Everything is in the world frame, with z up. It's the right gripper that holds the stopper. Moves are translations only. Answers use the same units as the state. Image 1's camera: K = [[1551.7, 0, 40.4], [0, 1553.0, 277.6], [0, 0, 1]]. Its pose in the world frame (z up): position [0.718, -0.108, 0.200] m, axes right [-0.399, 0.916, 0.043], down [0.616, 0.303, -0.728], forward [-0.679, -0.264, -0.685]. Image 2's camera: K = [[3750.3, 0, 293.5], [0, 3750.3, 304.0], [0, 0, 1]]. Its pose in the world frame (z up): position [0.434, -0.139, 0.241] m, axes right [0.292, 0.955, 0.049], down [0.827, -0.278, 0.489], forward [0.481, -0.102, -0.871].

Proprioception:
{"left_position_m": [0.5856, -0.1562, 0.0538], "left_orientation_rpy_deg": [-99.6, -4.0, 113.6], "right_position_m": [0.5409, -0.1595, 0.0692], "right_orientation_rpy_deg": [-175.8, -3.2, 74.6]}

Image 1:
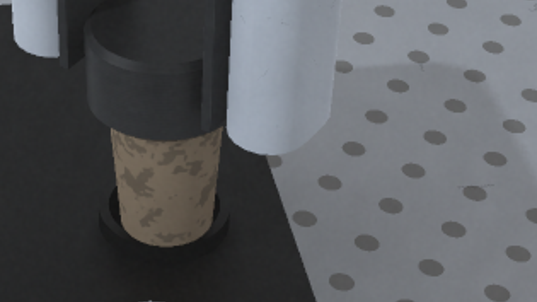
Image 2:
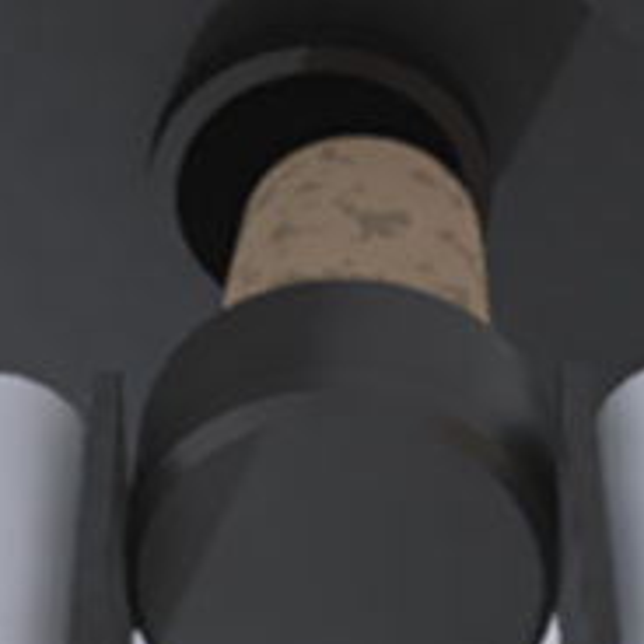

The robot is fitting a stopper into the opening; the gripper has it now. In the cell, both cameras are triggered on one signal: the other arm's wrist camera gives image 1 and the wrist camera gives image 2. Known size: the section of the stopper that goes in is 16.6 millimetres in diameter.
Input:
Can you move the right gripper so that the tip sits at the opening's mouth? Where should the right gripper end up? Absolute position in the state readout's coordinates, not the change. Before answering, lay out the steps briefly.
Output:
Now at [0.5409, -0.1595, 0.0692]
Move by [-0.0033, -0.0016, -0.0005]
x: 0.5409 - 0.0033 = 0.5376
y: -0.1595 - 0.0016 = -0.1611
z: 0.0692 - 0.0005 = 0.0687
So: [0.5376, -0.1611, 0.0687]
